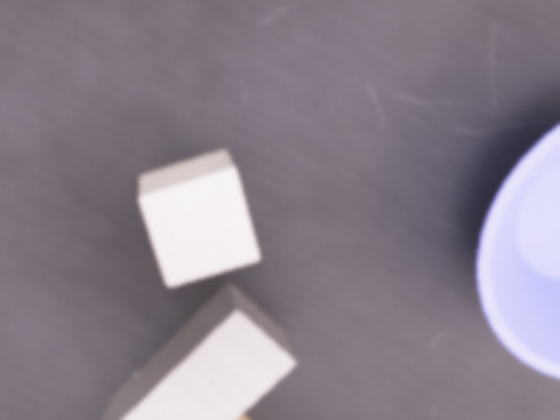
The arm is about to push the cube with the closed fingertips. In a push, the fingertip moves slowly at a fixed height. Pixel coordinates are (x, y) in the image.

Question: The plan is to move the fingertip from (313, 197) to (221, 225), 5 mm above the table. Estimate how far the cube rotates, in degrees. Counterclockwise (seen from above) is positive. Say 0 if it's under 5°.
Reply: -28
